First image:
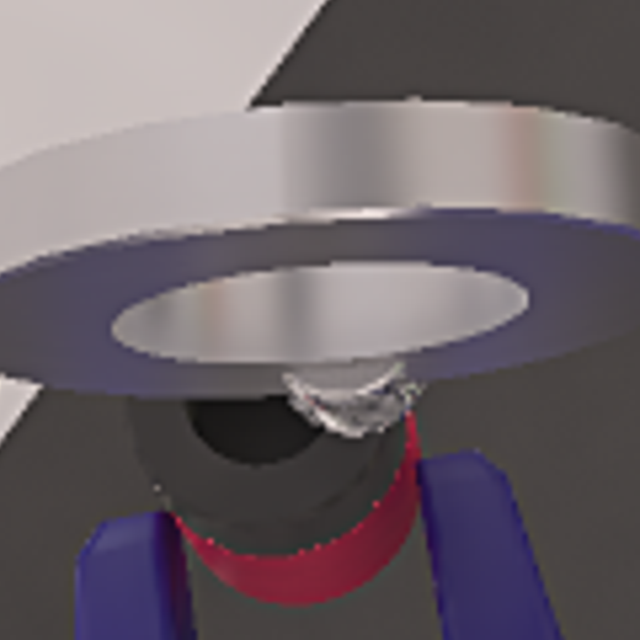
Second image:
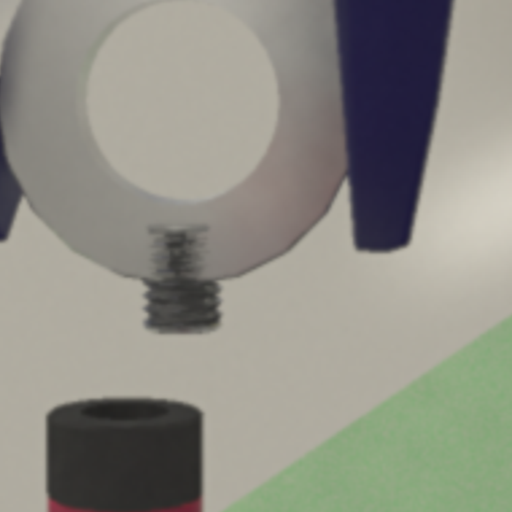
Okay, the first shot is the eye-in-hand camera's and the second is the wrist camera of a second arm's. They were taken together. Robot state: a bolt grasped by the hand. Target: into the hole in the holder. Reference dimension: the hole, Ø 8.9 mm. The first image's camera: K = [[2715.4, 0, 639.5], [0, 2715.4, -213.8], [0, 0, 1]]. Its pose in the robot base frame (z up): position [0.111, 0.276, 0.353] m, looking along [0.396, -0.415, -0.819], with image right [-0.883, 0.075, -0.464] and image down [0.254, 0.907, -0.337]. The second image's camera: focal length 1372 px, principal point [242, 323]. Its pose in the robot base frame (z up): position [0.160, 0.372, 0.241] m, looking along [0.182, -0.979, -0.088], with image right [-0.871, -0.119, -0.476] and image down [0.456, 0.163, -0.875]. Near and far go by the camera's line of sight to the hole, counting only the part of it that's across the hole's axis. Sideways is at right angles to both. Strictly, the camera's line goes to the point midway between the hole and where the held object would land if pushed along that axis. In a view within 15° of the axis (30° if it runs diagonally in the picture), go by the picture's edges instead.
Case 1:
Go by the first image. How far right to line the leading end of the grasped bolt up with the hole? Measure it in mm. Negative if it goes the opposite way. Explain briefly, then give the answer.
Tip at [357, 362], hole at [261, 386]
Gap along the axis ≈ 8.7 mm
Pushed straight in, it lands at [369, 402]
Its miss has a component of 95.6 px right
Scale that way ≈ 18.05 px/mm
Offset = 95.6 / 18.05 = 5.3 mm
Answer: -5.3

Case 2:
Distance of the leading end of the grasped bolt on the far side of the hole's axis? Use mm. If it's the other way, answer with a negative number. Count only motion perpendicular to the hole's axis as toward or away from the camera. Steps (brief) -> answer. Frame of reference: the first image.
The first image: tip at [357, 362], hole at [261, 386]
The second image: tip at [183, 327], hole at [125, 411]
Let g be the gap along the axis, d the offset away from the first image's camera, and s the offset to the right in the first image
s ≈ 5.3 mm
In the first image it looks -1.0 mm out along the axis: 0.27 g + 0.96 d - 0.06 s = -1.0
In the second image it looks 8.0 mm out along the axis: 0.98 g + 0.19 d + 0.02 s = 8.0
Solving: g = 8.7 mm, d = -3.1 mm
Answer: -3.1

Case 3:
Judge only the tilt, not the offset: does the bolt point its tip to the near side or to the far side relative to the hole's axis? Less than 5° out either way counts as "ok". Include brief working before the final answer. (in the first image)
Tip at [357, 362]
30 mm back along its center line: [301, 219]
If it were straight, that would be at [306, 184]
The difference has a component of 30.6 px to the near side
At about 21.88 px/mm, that's 30.6 / 21.88 = 1.4 mm
Its tail end leans asin(1.4 / 30) = 3° that way, so its tip points to the far side
Answer: ok

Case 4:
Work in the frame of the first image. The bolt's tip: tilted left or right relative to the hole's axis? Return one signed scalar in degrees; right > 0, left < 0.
1
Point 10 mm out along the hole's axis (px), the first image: [241, 339]
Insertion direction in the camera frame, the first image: [-0.02, 0.45, 0.89]
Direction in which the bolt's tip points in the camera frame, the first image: [-0.02, 0.40, 0.92]
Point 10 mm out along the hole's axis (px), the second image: [125, 311]
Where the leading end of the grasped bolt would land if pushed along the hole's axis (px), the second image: [182, 415]

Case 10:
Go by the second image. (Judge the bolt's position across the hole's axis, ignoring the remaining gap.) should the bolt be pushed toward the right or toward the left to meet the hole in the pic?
toward the left
